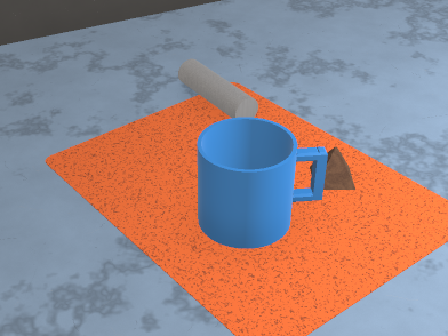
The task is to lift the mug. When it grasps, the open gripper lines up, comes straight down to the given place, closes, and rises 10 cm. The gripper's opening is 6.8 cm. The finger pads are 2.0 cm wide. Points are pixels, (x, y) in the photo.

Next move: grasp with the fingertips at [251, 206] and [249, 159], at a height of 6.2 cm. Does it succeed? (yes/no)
yes
